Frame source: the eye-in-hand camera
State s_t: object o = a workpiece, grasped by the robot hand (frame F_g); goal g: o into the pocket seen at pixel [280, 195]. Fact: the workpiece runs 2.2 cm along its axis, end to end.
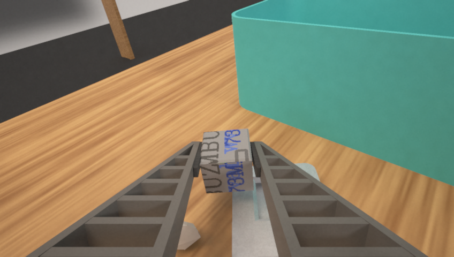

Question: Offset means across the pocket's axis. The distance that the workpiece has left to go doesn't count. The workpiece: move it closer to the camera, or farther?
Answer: Closer

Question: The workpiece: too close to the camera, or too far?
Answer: Too far

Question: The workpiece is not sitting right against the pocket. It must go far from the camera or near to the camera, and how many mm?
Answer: Near to the camera, by 6.8 mm.

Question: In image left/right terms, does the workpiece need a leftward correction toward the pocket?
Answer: No

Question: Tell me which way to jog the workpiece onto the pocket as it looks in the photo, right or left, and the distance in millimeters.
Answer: Right, 26.1 millimeters

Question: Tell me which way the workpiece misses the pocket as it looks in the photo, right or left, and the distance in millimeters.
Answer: Left, 26.1 millimeters
